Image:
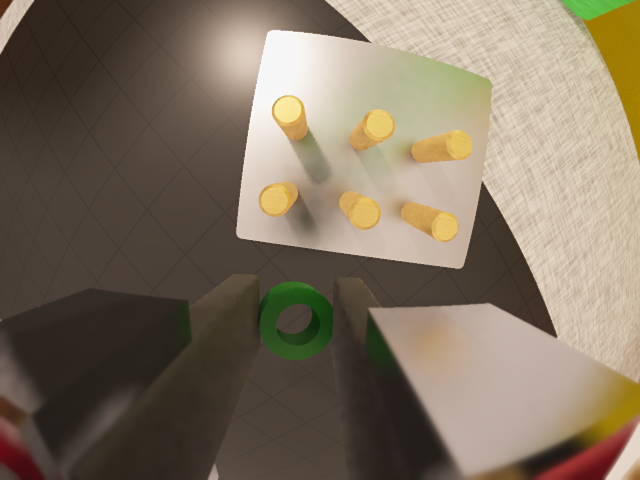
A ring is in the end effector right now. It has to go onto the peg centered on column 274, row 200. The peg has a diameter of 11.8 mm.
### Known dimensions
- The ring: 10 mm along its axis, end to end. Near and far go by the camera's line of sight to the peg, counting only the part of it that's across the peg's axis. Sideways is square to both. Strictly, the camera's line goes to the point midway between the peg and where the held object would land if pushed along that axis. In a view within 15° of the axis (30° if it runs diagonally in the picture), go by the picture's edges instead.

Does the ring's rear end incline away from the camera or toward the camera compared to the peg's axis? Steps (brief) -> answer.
Leading end at (292, 315)
10 mm back along its center line: (298, 325)
If it were straight, that would be at (289, 331)
The difference has a component of 7.9 px toward the camera
At about 3.09 px/mm, that's 7.9 / 3.09 = 2.6 mm
Its rear end leans asin(2.6 / 10) = 15° that way, so its leading end points away from the camera
Final answer: Toward
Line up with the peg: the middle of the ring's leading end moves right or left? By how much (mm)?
19.7 mm left
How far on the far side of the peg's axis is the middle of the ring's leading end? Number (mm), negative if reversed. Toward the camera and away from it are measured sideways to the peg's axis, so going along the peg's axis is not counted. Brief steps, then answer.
Leading end at (292, 315), peg at (274, 200)
Gap along the axis ≈ 21.0 mm
Pushed straight on, it lands at (296, 289)
Its miss has a component of 74.0 px away from the camera
Scale that way ≈ 2.68 px/mm
Offset = 74.0 / 2.68 = 27.6 mm
Final answer: 27.6
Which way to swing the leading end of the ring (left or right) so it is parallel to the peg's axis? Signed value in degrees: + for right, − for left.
9
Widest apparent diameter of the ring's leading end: 69 px
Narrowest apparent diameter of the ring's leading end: 65 px
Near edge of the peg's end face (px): (279, 188)
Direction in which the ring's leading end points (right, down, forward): [-0.26, -0.04, 0.96]
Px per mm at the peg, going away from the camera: 2.8
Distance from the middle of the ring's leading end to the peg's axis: 33.9 mm
